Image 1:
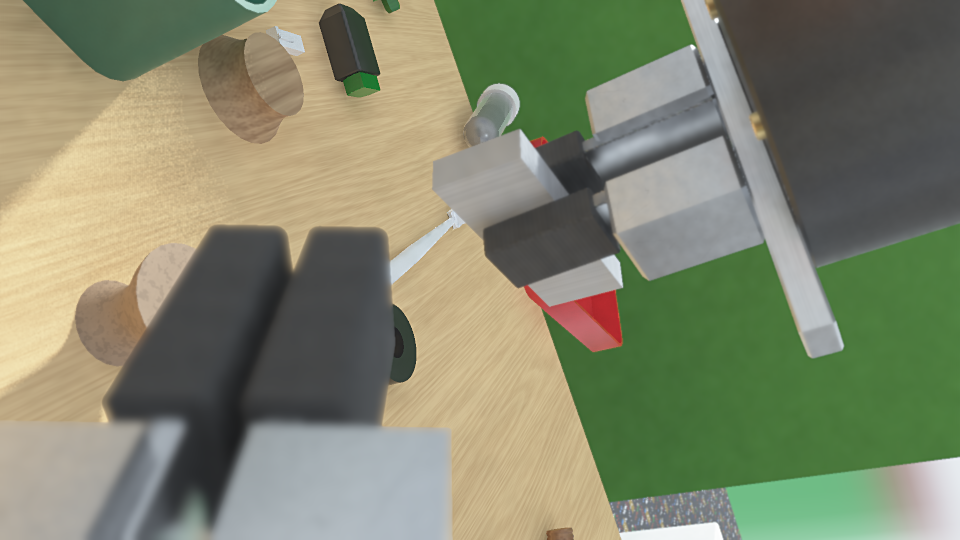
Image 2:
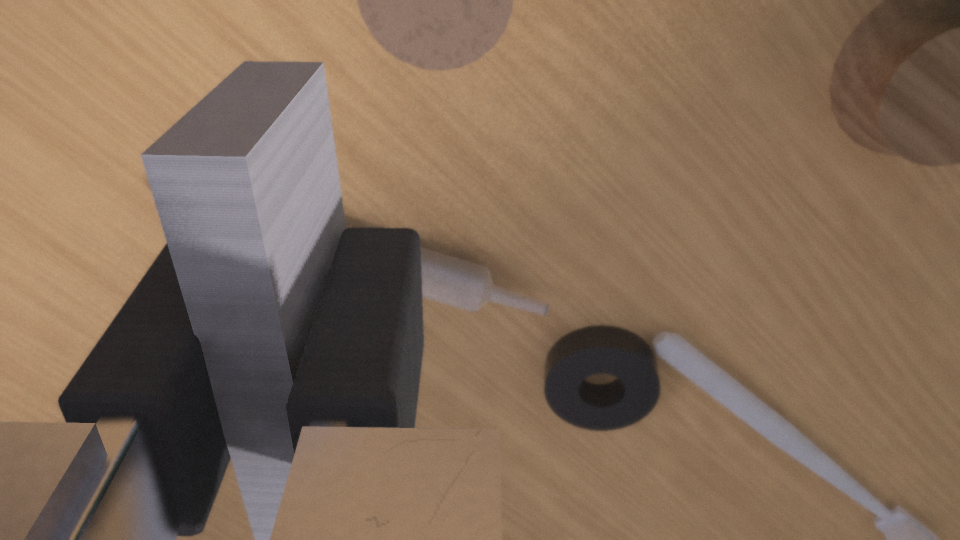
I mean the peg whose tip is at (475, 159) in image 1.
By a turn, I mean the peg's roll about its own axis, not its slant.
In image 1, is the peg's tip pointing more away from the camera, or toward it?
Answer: toward
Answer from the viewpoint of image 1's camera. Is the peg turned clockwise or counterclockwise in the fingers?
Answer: clockwise
